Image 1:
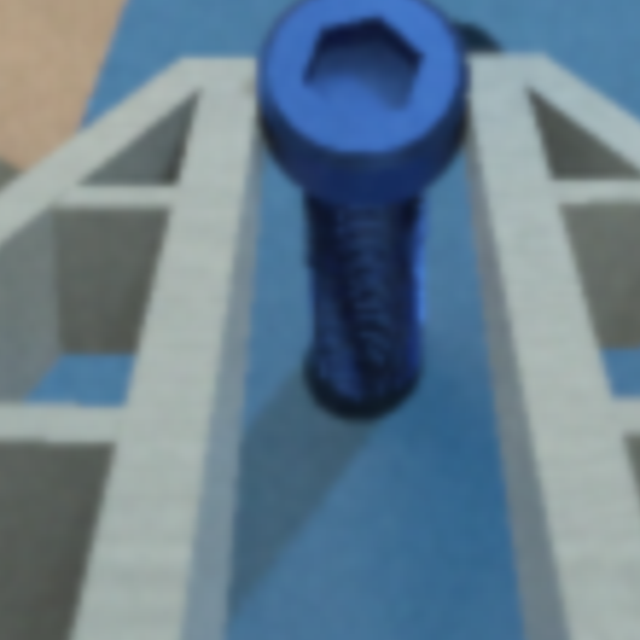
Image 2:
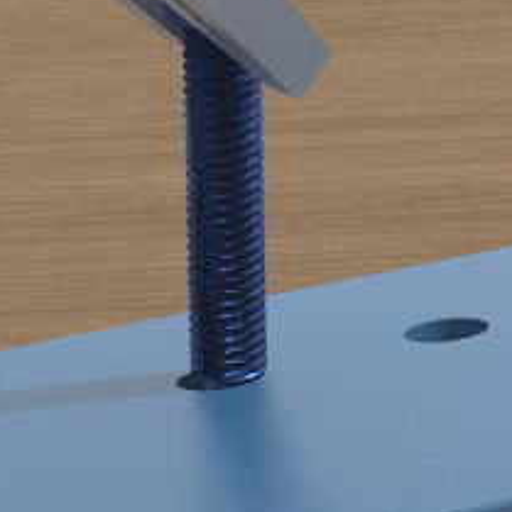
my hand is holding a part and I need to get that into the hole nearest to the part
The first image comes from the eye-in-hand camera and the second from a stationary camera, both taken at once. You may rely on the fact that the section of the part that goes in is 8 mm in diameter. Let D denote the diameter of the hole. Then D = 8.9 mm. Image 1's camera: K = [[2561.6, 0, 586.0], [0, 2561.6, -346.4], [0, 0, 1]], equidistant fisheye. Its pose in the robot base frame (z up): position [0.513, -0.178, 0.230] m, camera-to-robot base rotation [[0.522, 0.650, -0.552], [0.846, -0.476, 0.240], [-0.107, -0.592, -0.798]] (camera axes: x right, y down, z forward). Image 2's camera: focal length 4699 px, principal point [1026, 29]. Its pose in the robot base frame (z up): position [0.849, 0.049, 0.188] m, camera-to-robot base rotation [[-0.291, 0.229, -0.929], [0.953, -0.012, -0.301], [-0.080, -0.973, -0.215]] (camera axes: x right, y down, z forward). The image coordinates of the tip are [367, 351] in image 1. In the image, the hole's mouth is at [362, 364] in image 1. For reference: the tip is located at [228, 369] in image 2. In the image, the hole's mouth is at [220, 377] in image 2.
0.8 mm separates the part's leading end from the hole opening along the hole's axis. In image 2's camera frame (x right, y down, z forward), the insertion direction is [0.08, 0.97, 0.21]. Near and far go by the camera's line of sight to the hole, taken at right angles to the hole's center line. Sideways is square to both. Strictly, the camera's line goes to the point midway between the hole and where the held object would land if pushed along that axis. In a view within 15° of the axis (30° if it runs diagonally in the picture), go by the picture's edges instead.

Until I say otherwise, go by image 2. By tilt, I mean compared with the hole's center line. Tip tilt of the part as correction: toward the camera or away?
As correction, the tip should be tilted 8.6° toward the camera.
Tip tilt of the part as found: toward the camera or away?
As found, the tip is tilted 8.6° away from the camera.
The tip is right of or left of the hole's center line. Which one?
right
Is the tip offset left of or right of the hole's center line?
right
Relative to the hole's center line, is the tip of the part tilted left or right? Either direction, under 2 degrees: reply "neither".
left
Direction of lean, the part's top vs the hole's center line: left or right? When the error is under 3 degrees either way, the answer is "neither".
right
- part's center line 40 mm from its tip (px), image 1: [363, 104]
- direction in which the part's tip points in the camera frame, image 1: [-0.07, 0.60, 0.80]
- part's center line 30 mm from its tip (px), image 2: [223, 93]
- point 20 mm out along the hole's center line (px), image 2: [197, 188]
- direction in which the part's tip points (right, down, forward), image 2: [-0.04, 0.94, 0.34]
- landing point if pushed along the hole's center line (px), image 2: [229, 376]
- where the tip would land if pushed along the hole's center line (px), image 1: [369, 355]
